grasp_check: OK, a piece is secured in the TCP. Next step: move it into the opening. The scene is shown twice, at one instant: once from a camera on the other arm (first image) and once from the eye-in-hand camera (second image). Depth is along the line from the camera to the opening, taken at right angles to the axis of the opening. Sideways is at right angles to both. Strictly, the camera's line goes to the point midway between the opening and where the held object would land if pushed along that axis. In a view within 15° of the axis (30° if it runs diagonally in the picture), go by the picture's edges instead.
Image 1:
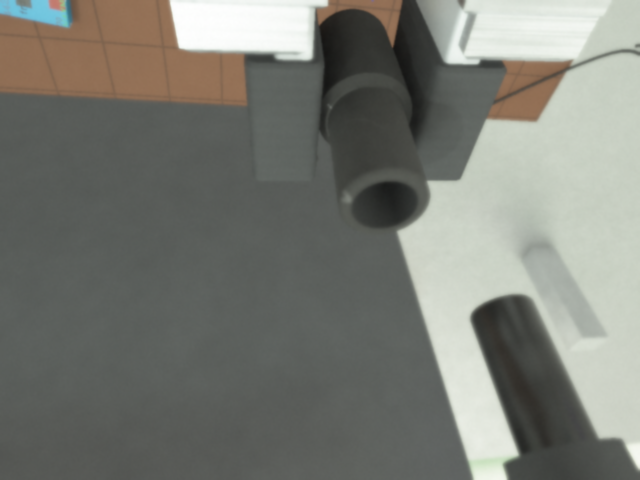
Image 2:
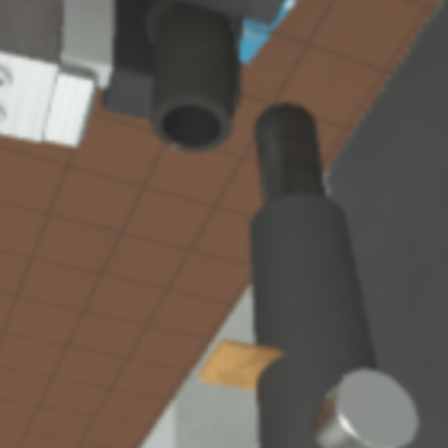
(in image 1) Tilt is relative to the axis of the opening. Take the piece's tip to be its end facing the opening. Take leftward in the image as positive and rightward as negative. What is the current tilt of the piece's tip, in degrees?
2°

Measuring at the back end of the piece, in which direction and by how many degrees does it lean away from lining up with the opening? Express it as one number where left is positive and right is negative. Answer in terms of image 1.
-2°

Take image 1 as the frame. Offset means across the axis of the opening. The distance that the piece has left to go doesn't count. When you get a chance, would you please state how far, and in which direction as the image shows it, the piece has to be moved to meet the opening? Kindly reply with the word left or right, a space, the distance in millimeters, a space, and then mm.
left 9.8 mm

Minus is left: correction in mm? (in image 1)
-9.8 mm

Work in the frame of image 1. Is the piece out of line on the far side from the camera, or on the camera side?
On the far side from the camera, 14.3 mm.

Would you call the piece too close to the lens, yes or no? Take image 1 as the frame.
No

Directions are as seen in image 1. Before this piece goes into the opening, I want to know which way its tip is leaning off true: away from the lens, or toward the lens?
Toward the lens

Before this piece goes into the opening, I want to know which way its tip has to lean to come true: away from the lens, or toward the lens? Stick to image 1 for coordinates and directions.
Away from the lens

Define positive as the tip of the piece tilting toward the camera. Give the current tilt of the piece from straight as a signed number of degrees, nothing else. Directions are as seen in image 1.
5
